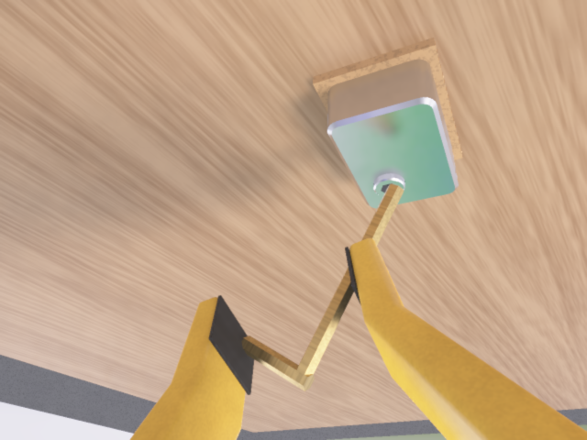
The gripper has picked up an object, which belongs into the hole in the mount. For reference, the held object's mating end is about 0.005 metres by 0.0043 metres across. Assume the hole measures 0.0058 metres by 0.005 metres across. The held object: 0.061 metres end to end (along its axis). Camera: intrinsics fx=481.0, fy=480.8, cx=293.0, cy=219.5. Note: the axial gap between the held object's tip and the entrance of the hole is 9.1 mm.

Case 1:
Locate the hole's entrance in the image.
[389, 188]

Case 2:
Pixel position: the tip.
[396, 187]

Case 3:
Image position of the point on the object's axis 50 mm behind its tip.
[317, 346]

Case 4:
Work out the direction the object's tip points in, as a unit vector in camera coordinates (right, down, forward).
[0.46, -0.87, 0.18]

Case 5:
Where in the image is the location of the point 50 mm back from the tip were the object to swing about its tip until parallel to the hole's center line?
[411, 360]

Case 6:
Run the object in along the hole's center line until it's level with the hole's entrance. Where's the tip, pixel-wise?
[394, 163]

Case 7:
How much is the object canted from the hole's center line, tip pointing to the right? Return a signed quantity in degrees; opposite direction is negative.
29

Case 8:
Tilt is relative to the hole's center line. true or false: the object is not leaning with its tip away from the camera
true

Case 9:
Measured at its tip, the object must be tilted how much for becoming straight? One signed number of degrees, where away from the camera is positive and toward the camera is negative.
+16°

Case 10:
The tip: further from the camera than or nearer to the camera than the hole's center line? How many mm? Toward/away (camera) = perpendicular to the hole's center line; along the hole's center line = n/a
Nearer, 12.4 mm

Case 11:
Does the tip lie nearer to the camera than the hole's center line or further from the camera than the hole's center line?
Nearer

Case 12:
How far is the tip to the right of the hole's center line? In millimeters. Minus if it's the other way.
2.2

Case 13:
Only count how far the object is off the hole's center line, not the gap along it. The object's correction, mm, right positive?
-2.2 mm
